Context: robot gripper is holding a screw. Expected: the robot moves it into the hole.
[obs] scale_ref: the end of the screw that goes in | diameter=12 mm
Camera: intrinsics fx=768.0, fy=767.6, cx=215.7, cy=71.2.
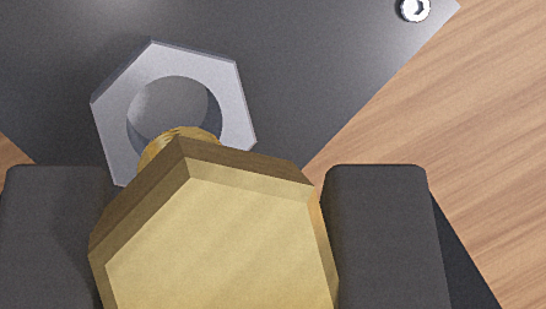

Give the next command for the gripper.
Shift the screw 3.6 mm toward the top of the picture. Then push it straight in.
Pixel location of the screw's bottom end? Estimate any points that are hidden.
(184, 171)
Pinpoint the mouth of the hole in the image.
(174, 123)
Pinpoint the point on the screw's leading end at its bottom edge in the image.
(184, 216)
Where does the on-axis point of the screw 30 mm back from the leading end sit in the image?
(213, 263)
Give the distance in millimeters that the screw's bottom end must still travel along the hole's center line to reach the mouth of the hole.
Can't tell exactly when looking along the axis: about 11 to 23 mm. A side view would settle it.
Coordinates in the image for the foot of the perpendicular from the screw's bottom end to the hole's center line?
(182, 143)
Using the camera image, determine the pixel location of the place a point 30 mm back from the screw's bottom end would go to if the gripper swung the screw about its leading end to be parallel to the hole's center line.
(213, 258)
